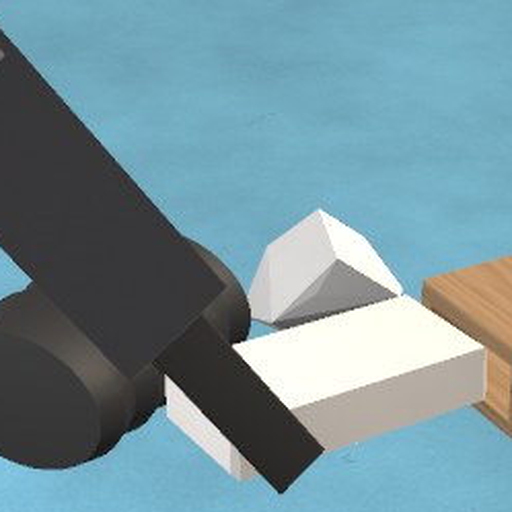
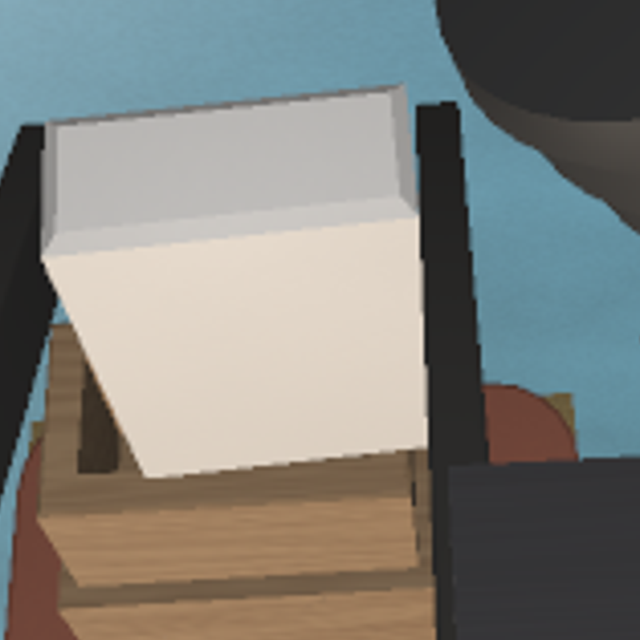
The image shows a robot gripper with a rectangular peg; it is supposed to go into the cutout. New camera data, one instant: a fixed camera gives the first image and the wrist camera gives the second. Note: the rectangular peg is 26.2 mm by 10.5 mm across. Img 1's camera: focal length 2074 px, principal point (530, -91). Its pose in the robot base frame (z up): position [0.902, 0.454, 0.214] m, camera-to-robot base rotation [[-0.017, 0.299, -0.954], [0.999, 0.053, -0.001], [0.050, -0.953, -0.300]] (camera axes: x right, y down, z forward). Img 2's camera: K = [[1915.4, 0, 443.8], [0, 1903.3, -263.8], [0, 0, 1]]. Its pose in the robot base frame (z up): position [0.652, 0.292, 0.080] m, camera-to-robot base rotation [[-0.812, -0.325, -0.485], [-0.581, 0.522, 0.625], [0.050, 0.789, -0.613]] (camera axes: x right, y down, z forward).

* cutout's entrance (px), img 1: (468, 361)
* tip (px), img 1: (449, 344)
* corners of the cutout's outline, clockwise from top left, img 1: (430, 304), (511, 366), (508, 420), (428, 355)
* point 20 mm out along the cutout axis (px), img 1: (375, 389)
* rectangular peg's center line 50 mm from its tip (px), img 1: (208, 419)
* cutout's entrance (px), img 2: (225, 406)
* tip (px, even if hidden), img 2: (290, 408)
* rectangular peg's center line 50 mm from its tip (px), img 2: (230, 174)
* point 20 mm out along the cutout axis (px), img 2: (201, 327)
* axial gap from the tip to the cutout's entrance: 0.3 mm
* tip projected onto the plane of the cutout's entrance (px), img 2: (290, 409)
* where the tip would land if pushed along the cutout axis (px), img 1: (450, 344)
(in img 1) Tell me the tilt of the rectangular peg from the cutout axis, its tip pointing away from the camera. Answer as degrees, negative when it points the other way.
0
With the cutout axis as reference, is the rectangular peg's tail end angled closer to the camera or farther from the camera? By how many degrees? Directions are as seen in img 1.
0°
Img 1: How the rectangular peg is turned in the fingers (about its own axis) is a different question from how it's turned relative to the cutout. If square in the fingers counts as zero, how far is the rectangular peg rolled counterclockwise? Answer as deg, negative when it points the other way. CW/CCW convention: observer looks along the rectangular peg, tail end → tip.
3
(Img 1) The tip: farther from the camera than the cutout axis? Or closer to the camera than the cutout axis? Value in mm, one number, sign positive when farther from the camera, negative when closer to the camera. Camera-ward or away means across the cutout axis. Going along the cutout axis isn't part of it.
4.5
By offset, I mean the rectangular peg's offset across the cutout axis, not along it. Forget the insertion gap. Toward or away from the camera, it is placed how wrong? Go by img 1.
Too far away from the camera
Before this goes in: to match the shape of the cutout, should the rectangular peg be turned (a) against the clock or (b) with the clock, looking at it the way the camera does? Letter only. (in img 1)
b
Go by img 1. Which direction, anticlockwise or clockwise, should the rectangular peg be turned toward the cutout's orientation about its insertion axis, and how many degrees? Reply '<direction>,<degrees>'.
clockwise,3
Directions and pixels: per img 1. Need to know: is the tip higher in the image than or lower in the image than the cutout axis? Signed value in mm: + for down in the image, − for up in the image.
-3.9
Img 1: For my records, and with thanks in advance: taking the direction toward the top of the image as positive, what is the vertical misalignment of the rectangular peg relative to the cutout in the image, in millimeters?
+3.9 mm
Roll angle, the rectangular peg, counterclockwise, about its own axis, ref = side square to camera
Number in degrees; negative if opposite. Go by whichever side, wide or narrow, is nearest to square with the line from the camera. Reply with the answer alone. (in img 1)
-31
